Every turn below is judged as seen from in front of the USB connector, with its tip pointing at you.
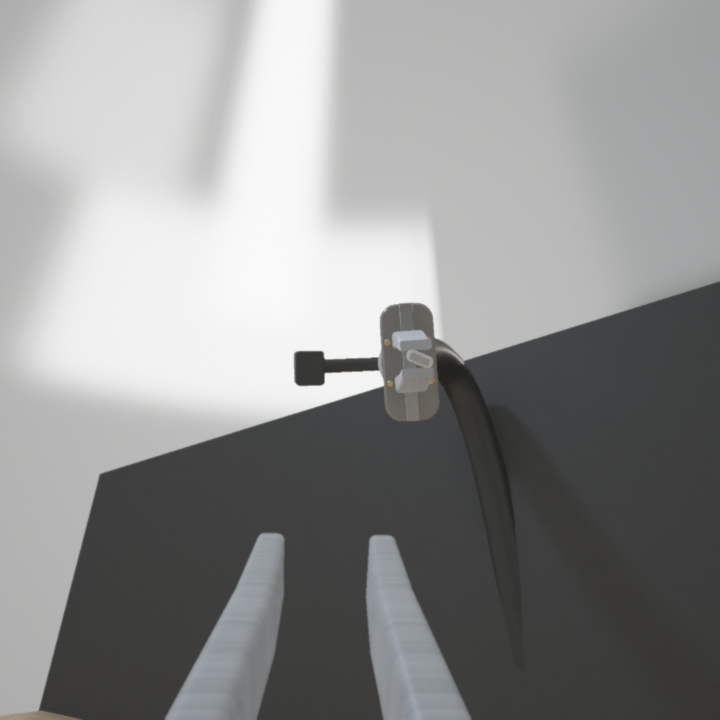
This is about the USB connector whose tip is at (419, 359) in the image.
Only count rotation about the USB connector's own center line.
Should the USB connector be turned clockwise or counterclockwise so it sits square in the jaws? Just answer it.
Counterclockwise
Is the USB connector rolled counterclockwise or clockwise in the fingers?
Clockwise
